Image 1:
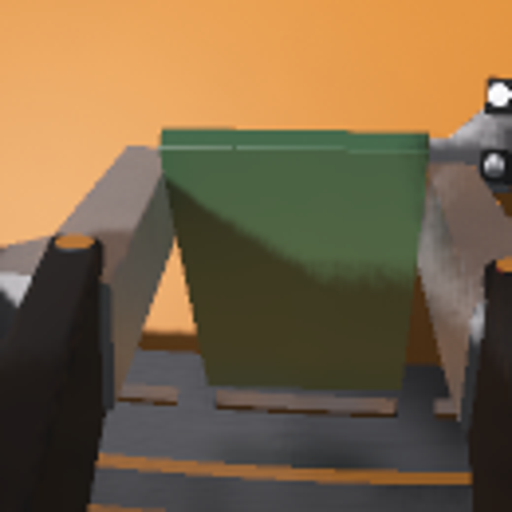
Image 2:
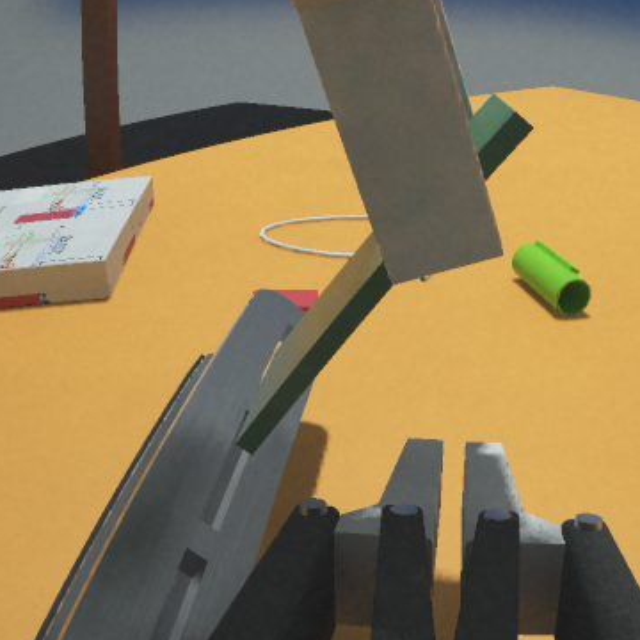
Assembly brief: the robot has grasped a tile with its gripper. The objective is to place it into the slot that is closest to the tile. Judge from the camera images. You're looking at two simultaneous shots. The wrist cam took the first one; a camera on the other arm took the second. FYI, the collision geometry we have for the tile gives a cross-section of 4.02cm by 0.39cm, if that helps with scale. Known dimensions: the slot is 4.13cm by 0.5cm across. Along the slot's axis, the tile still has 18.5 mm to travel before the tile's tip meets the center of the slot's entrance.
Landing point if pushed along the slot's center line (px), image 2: (219, 450)
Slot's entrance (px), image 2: (233, 464)
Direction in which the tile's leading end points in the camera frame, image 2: [-0.66, 0.68, 0.31]

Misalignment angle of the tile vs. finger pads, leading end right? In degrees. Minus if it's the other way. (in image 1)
3

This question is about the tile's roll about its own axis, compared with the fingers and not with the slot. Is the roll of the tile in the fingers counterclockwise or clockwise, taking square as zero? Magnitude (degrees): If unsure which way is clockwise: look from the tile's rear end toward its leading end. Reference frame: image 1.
0°
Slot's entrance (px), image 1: (306, 405)
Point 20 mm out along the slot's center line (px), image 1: (310, 360)
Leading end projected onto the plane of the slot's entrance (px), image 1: (301, 421)
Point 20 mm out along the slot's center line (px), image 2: (283, 408)
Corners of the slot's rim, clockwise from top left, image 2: (246, 409), (262, 420), (218, 531), (198, 518)
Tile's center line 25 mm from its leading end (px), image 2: (333, 311)
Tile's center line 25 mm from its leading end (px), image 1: (301, 319)

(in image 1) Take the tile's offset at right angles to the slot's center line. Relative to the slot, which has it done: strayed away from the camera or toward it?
toward
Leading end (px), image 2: (264, 398)

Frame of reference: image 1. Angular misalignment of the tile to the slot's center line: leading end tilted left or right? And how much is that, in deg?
3° right
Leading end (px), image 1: (304, 381)

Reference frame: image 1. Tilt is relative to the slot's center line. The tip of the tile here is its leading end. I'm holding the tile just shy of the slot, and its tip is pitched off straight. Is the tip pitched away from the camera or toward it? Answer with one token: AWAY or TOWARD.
AWAY

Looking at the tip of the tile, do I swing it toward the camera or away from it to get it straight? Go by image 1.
Toward
